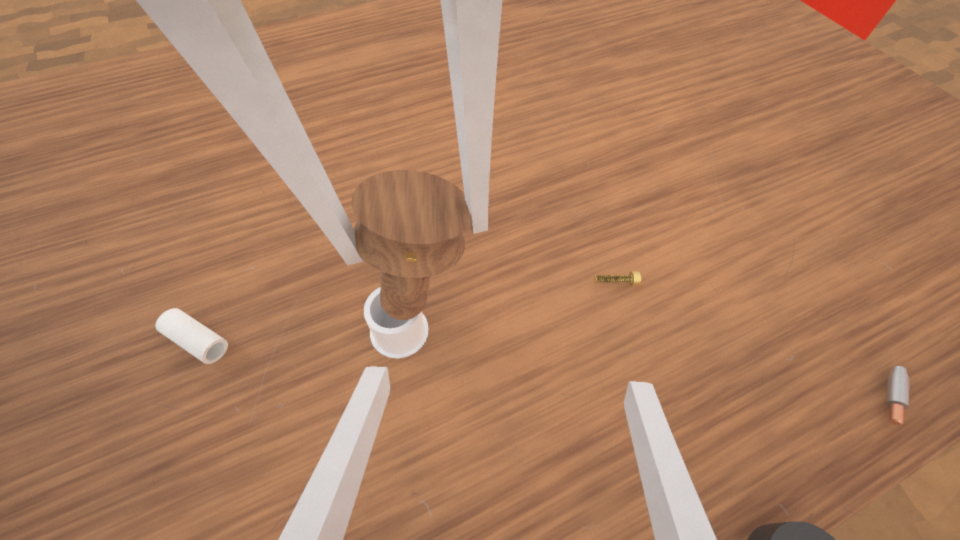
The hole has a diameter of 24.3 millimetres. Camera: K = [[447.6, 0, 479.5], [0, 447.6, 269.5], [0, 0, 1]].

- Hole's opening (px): (392, 307)
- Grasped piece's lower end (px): (402, 306)
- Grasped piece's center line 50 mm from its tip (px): (410, 234)
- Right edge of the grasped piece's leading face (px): (420, 303)
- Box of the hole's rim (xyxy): [369, 288, 414, 328]
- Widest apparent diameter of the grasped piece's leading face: 37 px
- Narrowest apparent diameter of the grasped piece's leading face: 28 px
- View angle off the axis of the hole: 29°
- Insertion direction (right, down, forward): [-0.02, 0.53, 0.85]
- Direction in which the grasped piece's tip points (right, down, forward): [-0.19, 0.70, 0.69]
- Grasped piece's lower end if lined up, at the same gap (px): (389, 300)
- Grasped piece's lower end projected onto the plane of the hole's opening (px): (404, 313)
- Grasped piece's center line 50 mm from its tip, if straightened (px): (388, 252)

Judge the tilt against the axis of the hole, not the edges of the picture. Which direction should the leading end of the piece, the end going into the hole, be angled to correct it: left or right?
right

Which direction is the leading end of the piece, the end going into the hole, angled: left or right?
left

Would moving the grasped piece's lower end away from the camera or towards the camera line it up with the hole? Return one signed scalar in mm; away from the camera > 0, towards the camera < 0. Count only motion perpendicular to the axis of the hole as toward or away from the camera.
5.3

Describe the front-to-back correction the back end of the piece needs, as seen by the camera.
Leaning toward the camera
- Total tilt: 16°
